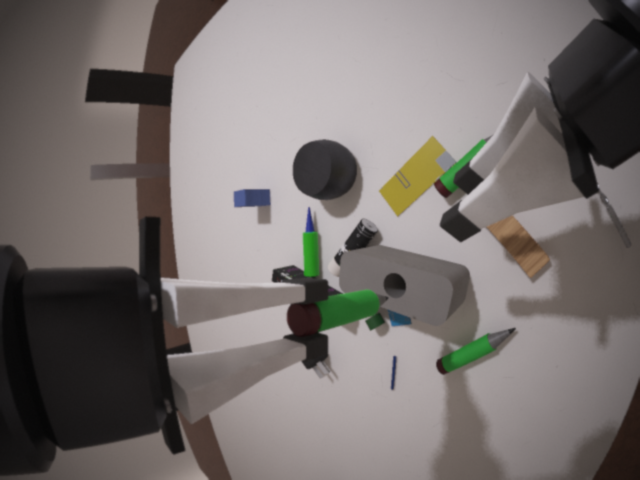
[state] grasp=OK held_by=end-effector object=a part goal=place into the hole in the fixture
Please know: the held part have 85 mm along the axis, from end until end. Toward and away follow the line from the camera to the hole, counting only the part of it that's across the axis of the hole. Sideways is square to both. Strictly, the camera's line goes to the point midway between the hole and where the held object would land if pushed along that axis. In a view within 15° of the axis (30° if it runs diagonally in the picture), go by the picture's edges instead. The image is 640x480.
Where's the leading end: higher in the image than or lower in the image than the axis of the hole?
Lower
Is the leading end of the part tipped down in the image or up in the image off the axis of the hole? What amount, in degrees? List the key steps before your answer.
Leading end at (387, 298)
50 mm back along its center line: (343, 309)
If it were straight, that would be at (343, 319)
The difference has a component of 9.5 px up in the image
At about 1.76 px/mm, that's 9.5 / 1.76 = 5.4 mm
Its back end leans asin(5.4 / 50) = 6° that way, so its leading end points down in the image
Answer: 6° down
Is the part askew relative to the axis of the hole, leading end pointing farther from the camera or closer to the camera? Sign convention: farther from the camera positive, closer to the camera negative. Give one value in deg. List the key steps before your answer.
If it were straight, the part would be seen about 34° from end-on
It's seen about 31° from end-on
Its back end leans 34 - 31 = 3° closer to the camera, so its leading end points farther from the camera
Answer: +3
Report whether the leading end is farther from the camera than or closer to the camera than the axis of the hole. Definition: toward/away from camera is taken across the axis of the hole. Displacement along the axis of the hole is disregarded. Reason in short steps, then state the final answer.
Leading end at (387, 298), hole at (394, 285)
Gap along the axis ≈ 32.0 mm
Pushed straight in, it lands at (407, 287)
Its miss has a component of 10.8 px closer to the camera
Scale that way ≈ 1.07 px/mm
Offset = 10.8 / 1.07 = 10.1 mm
Answer: Closer
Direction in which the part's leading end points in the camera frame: [0.68, 0.00, 0.74]
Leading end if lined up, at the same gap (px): (373, 295)
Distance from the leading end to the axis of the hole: 11.8 mm
